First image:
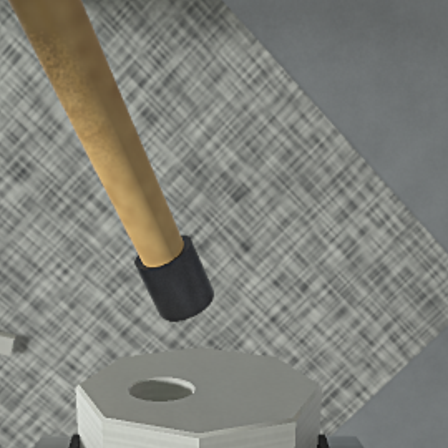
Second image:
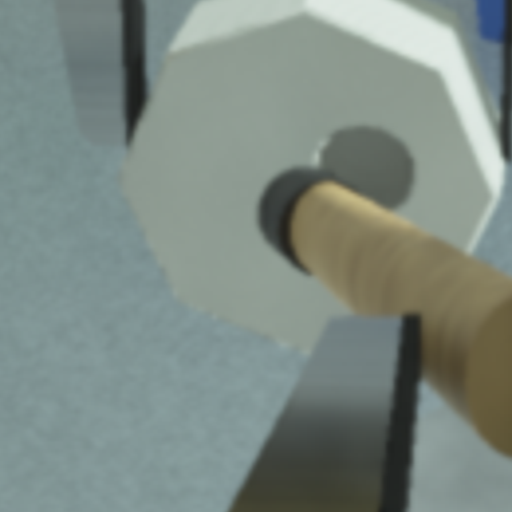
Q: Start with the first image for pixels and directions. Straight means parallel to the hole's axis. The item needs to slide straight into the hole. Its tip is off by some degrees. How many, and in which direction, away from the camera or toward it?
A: 15 degrees, away from the camera.
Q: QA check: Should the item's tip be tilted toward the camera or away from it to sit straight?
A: The tip should be tilted 15° toward the camera.
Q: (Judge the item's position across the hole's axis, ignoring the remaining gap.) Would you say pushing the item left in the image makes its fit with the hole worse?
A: No
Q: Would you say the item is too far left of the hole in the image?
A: No
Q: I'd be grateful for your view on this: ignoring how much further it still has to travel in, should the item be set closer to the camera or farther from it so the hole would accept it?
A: farther
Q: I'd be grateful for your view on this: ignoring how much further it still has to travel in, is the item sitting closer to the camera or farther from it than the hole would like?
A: closer
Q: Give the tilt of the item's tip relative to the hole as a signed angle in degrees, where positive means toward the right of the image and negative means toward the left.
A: +22°
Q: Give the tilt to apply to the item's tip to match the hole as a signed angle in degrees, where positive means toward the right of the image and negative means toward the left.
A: -22°
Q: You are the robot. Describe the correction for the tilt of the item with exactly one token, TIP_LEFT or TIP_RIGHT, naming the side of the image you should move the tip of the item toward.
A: TIP_LEFT
